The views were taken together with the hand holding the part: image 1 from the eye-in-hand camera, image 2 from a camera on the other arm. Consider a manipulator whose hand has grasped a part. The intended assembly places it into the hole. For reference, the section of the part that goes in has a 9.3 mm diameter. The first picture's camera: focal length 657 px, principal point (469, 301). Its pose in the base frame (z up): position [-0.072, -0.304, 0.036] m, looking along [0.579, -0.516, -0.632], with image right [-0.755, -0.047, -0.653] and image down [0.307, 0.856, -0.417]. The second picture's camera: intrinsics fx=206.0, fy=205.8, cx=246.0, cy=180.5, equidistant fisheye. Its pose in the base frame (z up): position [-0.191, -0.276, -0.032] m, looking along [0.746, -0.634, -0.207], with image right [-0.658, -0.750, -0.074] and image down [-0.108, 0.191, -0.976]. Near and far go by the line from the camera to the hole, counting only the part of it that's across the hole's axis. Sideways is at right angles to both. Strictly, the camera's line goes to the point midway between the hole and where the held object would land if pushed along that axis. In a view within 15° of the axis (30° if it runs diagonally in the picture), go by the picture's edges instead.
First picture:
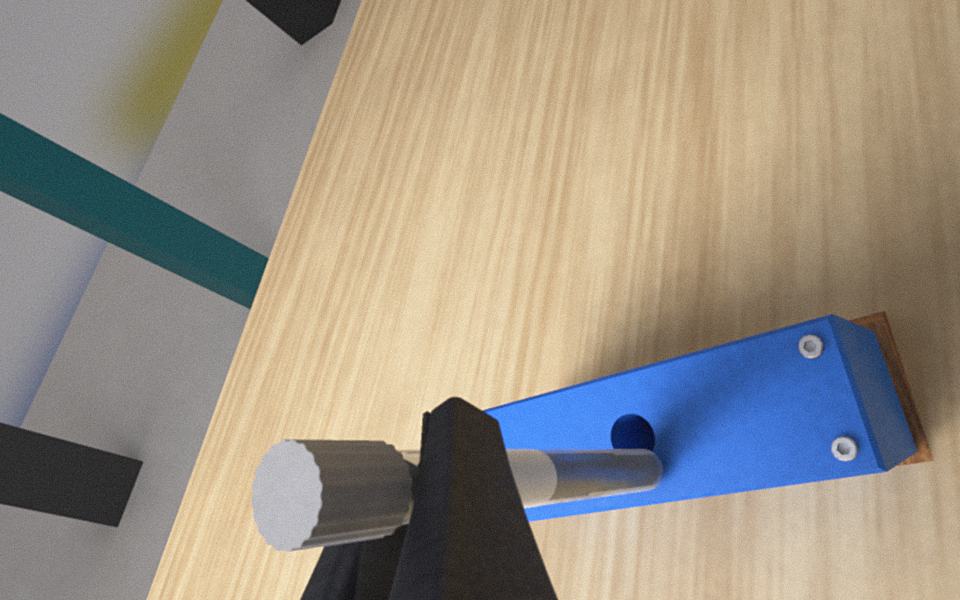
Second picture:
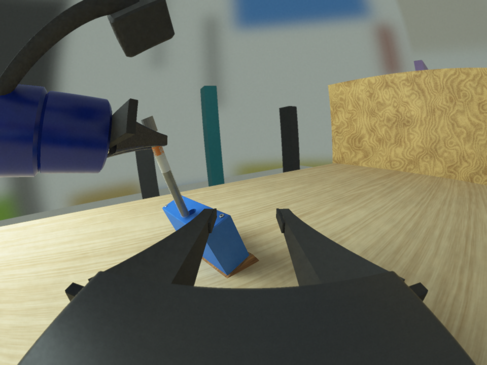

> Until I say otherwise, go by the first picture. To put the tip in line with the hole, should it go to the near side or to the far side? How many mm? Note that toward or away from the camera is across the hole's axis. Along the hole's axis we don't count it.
2 mm to the far side
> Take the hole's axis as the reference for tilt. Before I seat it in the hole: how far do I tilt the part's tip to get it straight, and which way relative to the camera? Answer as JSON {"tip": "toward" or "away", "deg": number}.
{"tip": "toward", "deg": 4}
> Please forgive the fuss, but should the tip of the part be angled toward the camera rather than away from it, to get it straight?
Yes
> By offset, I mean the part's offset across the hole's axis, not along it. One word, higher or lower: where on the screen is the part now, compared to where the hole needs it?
lower
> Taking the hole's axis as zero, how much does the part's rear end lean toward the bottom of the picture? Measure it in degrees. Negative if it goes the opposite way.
-3
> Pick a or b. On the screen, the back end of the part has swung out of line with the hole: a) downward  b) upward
b
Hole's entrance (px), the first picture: (632, 438)
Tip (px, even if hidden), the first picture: (645, 469)
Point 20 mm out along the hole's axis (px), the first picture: (591, 443)
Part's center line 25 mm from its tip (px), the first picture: (598, 472)
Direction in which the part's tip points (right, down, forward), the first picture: [0.59, 0.18, 0.79]
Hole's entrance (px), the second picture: (191, 211)
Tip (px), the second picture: (185, 215)
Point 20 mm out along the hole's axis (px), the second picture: (182, 196)
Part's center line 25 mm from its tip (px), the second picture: (176, 194)
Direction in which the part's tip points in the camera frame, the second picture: [0.24, 0.87, 0.43]
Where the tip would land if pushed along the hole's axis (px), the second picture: (186, 216)
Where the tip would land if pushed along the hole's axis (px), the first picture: (648, 469)
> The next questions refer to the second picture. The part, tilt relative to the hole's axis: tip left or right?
Left
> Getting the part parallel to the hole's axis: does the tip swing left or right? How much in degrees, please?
4° right
